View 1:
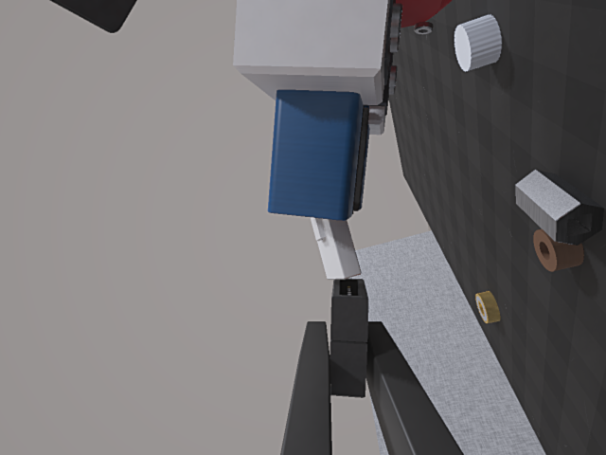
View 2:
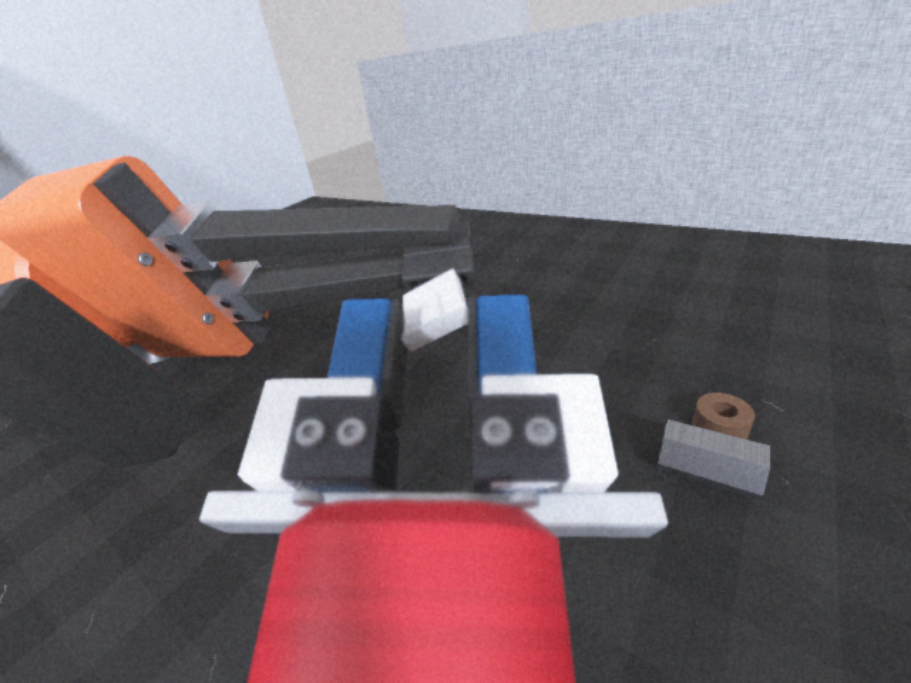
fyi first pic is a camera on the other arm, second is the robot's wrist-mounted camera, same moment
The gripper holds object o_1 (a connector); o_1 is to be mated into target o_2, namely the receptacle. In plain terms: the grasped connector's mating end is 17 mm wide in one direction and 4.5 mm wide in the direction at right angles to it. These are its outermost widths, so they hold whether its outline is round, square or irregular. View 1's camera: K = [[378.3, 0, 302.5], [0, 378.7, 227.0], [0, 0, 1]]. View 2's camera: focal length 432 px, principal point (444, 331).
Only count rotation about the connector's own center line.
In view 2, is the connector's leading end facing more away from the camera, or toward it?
away

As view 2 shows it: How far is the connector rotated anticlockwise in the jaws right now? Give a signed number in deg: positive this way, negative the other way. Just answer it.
+25

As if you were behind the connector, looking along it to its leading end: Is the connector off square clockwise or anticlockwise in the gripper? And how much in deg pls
25° anticlockwise

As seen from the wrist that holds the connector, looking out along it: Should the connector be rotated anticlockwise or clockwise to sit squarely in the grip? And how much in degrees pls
25° clockwise
